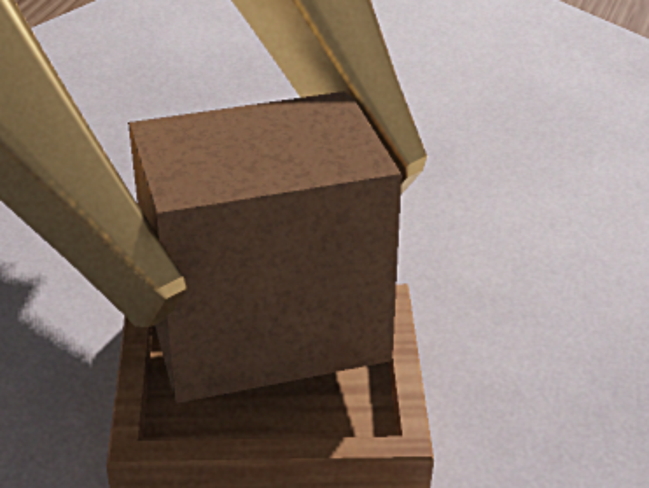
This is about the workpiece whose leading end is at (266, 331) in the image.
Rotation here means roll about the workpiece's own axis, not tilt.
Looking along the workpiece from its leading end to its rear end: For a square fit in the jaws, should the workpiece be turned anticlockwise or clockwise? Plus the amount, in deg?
Clockwise, 23°

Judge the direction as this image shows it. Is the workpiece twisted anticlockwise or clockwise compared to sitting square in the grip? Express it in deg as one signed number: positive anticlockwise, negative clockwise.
-23
